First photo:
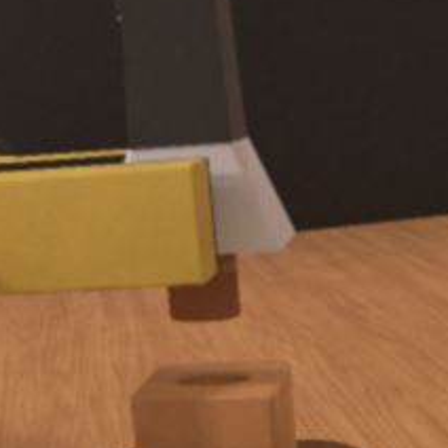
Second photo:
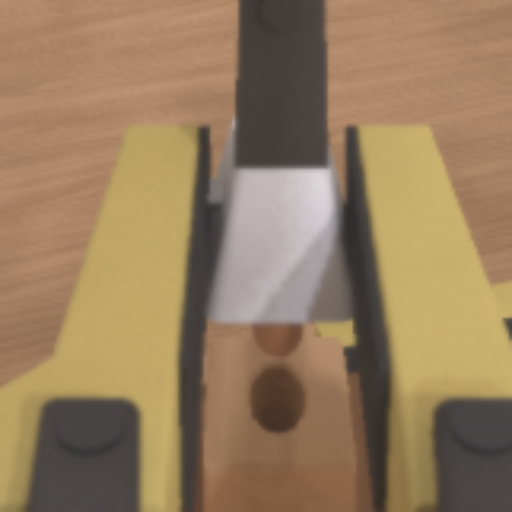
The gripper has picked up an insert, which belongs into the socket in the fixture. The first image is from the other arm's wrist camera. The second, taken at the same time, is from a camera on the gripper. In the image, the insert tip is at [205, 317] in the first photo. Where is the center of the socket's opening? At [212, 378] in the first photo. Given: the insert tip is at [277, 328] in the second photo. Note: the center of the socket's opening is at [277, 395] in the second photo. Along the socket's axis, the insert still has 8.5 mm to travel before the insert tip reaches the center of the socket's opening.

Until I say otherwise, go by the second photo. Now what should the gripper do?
It's lined up and straight, so slide it straight in.
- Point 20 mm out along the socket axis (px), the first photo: [198, 230]
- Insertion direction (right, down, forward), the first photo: [0.08, 0.95, 0.30]
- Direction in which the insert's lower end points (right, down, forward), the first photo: [0.08, 0.95, 0.30]
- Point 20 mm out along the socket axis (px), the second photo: [278, 230]
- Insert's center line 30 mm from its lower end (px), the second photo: [280, 65]
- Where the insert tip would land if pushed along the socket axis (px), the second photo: [277, 396]
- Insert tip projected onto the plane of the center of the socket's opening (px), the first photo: [211, 378]
